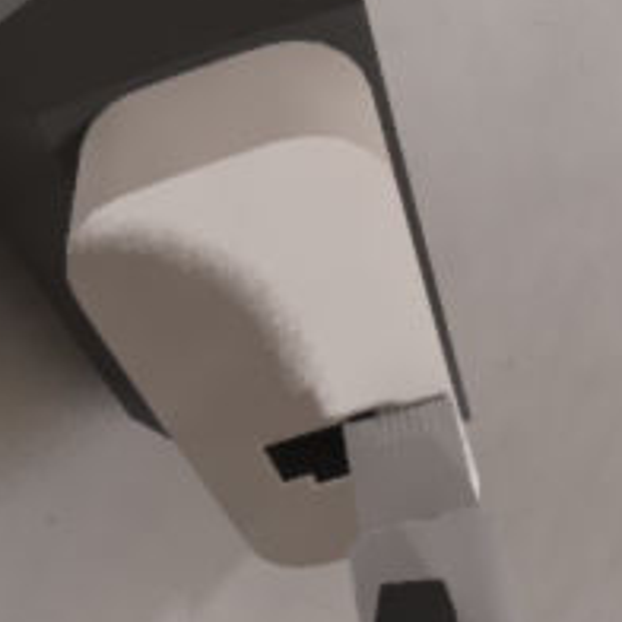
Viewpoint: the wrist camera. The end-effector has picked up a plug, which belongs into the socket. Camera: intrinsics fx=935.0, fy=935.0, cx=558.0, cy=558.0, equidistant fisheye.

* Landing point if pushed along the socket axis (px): [401, 423]
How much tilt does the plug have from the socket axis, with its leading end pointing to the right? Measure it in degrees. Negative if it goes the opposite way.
2
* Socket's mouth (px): [325, 448]
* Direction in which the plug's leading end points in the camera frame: [-0.25, -0.87, 0.42]
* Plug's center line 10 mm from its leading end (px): [418, 506]
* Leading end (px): [402, 427]
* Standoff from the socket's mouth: 0.5 mm
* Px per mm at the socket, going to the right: 9.2
